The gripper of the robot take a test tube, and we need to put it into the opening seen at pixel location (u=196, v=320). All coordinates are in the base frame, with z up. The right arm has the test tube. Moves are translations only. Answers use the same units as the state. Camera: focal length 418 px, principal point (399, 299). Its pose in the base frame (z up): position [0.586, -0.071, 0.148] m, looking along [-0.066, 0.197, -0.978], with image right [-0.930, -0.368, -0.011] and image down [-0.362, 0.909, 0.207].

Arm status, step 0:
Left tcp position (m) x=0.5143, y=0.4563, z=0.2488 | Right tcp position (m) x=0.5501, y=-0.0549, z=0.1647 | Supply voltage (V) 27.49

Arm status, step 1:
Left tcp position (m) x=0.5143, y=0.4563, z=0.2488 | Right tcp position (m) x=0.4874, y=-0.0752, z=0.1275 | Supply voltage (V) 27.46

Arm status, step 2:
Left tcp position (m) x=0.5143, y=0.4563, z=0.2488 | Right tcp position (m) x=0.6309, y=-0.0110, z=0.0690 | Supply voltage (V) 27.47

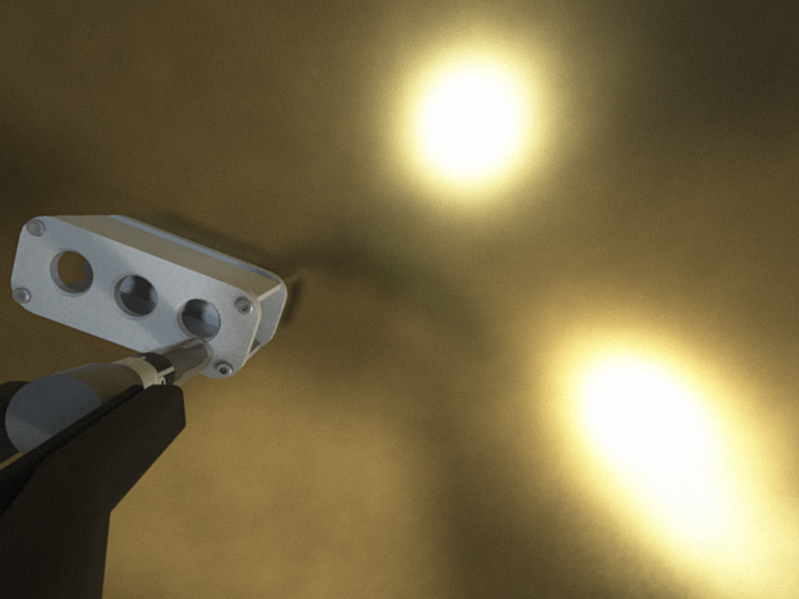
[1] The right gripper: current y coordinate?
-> -0.0110 m
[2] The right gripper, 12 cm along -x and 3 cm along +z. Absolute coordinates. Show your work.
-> Now at x=0.6309, y=-0.0110, z=0.0690
Move by x=-0.1200, y=0.0000, z=0.0300
x: 0.6309 - 0.1200 = 0.5109
y: -0.0110 + 0.0000 = -0.0110
z: 0.0690 + 0.0300 = 0.0990
Answer: x=0.5109, y=-0.0110, z=0.0990
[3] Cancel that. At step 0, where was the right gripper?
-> x=0.5501, y=-0.0549, z=0.1647
